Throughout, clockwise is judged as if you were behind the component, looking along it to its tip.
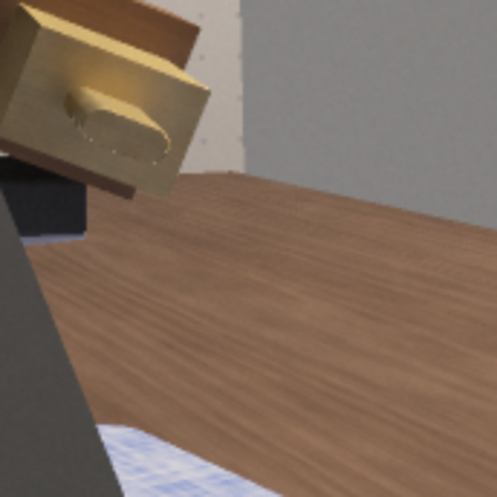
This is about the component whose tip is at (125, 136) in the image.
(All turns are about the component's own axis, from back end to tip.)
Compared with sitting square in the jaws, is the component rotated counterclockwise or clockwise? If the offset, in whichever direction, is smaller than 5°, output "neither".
Counterclockwise
